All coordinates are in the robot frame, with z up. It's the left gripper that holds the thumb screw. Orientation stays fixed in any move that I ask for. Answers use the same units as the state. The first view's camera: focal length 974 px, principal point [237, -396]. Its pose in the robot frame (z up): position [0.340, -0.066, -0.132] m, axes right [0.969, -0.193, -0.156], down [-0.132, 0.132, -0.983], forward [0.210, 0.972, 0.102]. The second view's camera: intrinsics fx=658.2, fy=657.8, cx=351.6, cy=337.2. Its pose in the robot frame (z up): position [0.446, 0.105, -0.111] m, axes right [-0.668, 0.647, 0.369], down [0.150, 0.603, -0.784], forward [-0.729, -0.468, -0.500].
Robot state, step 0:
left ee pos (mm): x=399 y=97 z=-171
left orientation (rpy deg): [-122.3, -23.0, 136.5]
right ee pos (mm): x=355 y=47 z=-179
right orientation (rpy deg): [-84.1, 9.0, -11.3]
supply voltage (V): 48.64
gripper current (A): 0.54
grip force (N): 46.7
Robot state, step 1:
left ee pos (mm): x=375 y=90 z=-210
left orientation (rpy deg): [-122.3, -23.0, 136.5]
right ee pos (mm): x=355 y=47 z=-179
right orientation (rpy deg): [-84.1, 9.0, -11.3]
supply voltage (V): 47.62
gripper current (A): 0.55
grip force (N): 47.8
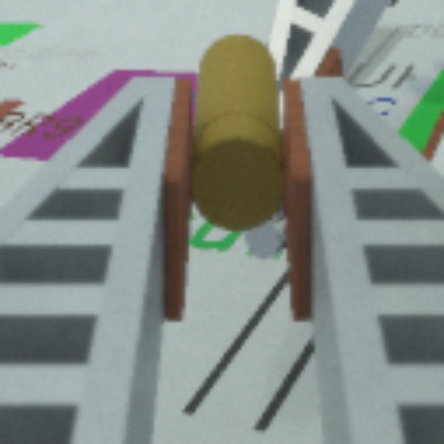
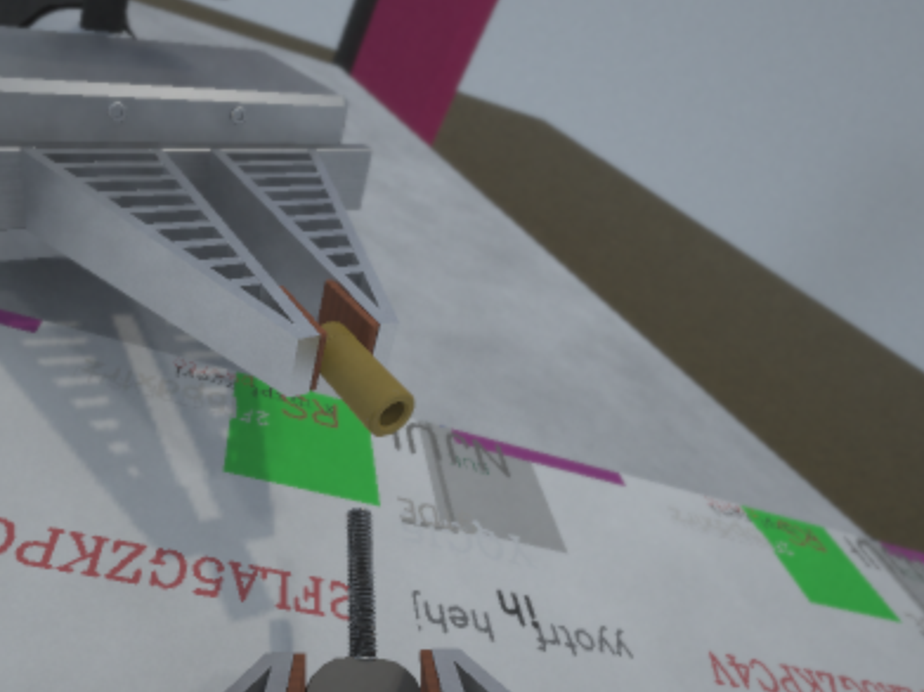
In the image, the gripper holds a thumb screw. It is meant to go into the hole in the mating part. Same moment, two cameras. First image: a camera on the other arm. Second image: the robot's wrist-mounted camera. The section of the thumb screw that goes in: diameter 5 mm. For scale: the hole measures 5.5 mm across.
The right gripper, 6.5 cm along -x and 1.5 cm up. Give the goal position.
x=290 y=47 z=-164

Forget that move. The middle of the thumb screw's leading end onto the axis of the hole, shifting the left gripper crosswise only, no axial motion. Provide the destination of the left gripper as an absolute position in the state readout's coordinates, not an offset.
x=375 y=88 z=-188
